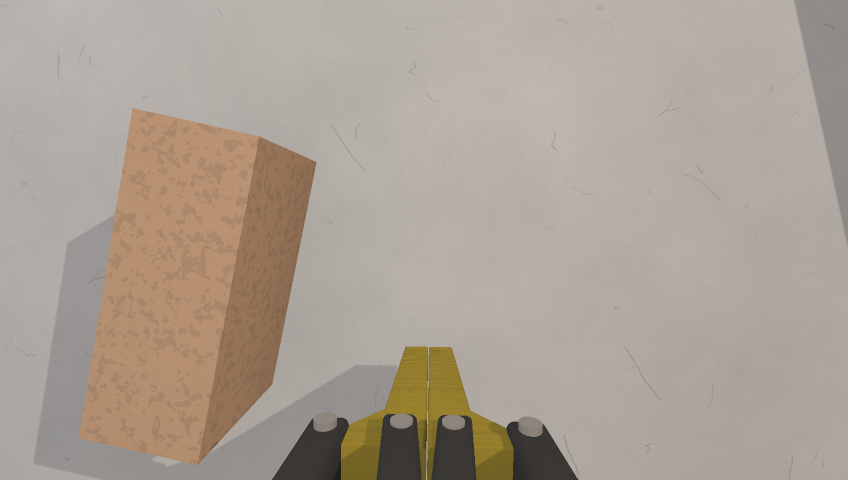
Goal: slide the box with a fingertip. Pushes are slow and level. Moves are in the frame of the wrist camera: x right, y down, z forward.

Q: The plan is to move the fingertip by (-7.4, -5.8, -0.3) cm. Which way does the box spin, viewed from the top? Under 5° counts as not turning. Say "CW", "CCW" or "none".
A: CCW

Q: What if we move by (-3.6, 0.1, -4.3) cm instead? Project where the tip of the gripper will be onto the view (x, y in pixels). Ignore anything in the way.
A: (267, 443)

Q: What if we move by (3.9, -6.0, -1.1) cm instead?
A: (557, 183)
